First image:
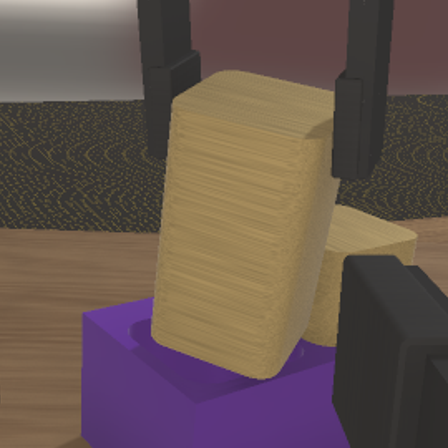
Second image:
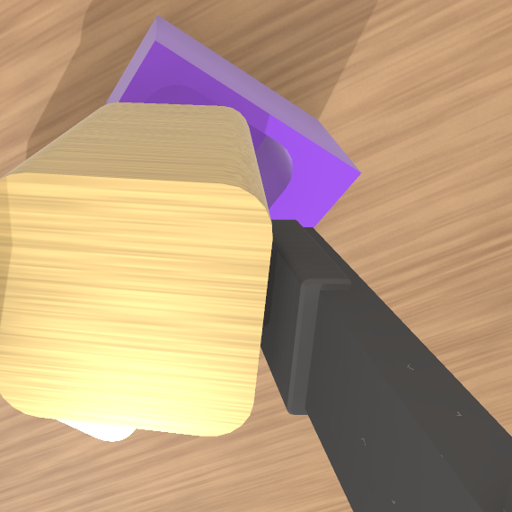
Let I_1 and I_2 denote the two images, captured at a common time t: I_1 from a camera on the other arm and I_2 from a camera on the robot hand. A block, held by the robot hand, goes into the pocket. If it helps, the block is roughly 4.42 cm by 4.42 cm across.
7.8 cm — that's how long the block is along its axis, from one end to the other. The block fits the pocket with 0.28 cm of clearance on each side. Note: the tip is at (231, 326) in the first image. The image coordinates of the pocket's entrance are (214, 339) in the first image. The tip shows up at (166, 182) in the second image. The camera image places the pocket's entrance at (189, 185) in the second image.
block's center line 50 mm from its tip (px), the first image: (252, 191)
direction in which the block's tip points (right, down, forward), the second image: [0.15, -0.36, 0.92]
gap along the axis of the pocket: 8.9 mm
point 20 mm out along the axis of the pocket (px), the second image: (192, 214)
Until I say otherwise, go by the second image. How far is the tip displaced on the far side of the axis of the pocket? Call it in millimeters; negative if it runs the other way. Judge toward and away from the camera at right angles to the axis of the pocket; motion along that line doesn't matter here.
-5.2
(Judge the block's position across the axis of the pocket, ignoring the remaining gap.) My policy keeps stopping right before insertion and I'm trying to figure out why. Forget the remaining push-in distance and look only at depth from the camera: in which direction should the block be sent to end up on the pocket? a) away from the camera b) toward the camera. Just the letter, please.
a
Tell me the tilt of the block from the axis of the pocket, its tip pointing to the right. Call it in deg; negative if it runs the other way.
+5
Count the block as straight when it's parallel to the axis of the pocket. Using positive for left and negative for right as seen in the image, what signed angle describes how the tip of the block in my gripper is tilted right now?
-5°
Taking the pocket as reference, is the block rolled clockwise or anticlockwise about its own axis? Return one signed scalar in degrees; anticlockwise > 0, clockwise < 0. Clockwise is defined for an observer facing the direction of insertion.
+31
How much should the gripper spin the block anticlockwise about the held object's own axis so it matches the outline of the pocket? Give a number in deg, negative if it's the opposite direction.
-31
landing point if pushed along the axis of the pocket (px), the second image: (166, 171)
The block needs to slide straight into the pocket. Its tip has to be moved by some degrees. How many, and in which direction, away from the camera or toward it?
8 degrees, toward the camera.
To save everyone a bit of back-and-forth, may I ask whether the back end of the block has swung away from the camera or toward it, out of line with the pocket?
Toward
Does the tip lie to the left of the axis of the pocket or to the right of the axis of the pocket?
left
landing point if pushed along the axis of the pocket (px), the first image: (229, 350)
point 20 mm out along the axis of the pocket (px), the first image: (219, 287)
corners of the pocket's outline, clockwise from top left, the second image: (164, 70), (307, 161), (210, 281), (78, 208)
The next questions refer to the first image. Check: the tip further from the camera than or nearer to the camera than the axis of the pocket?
nearer
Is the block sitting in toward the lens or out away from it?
in
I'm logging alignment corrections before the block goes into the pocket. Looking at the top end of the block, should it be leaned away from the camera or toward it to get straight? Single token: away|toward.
away
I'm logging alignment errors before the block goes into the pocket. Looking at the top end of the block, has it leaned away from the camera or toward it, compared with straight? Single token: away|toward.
toward
